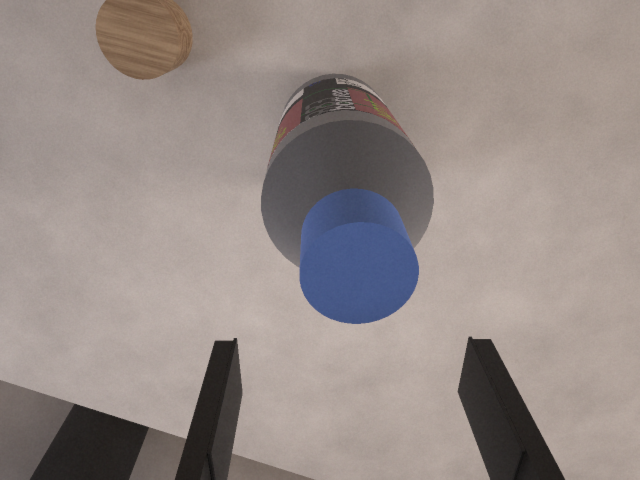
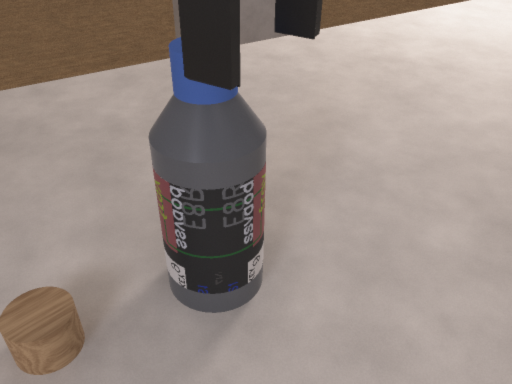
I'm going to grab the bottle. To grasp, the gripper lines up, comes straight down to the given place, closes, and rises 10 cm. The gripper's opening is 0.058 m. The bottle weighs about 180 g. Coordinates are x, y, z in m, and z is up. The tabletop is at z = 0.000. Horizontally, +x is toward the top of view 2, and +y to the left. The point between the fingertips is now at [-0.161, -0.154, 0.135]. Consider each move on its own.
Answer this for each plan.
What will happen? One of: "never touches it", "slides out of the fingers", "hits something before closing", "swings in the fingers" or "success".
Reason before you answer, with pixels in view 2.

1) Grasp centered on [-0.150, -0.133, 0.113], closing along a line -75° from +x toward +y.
Open fingertips: [139, 103] and [272, 90]
Their height above the table: 0.113 m
Way in: clear.
The fingers overlap it by 0.022 m from their tips.
Width at the pads: 0.027 m
Once gripped, the pads press on it head-on.
Weight: about 180 g
Center of mass: [211, 197], 0.003 m horizontally from the middle of where it's gripped
The pads can hold that.
Answer: success

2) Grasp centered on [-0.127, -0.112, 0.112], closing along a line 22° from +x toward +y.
Open fingertips: [156, 58] and [185, 103]
Their height above the table: 0.112 m
Way in: a finger hits the bottle at [204, 48].
Answer: hits something before closing

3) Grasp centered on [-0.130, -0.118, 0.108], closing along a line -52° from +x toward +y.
Open fingertips: [125, 103] and [232, 73]
Their height above the table: 0.108 m
Way in: clear.
The fingers overlap it by 0.026 m from their tips.
They meet a corner or a slope.
That's too steep for friction to hold.
Answer: slides out of the fingers
